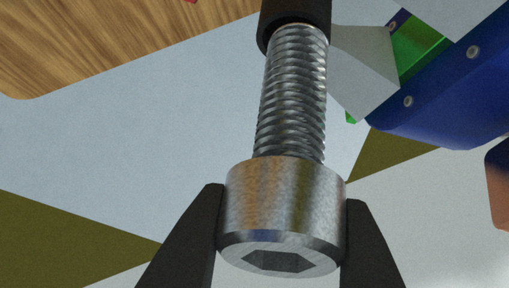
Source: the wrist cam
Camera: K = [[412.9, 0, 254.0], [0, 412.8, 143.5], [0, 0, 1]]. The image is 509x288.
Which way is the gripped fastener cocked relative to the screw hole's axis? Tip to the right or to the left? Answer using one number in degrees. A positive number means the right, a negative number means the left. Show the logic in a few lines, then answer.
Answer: Tip at (298, 44)
50 mm back along its center line: (285, 180)
If it were straight, that would be at (285, 180)
The difference has a component of 0.0 px to the right
At about 3.83 px/mm, that's 0.0 / 3.83 = 0.0 mm
Its tail end leans asin(0.0 / 50) = 0° that way
Answer: 0
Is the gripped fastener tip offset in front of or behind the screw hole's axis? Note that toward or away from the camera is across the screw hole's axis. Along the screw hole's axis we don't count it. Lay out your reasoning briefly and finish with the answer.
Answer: Tip at (298, 44), screw hole at (292, 40)
Gap along the axis ≈ 5.1 mm
Pushed straight in, it lands at (299, 33)
Its miss has a component of 7.4 px toward the viewer
Scale that way ≈ 2.25 px/mm
Offset = 7.4 / 2.25 = 3.3 mm
Answer: In front
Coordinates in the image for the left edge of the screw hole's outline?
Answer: (262, 38)
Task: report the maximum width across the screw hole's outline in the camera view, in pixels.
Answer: 62
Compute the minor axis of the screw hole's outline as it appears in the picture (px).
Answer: 46
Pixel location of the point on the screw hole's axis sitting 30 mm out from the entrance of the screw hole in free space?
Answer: (285, 111)
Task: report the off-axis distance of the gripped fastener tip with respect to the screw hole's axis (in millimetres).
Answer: 3.9
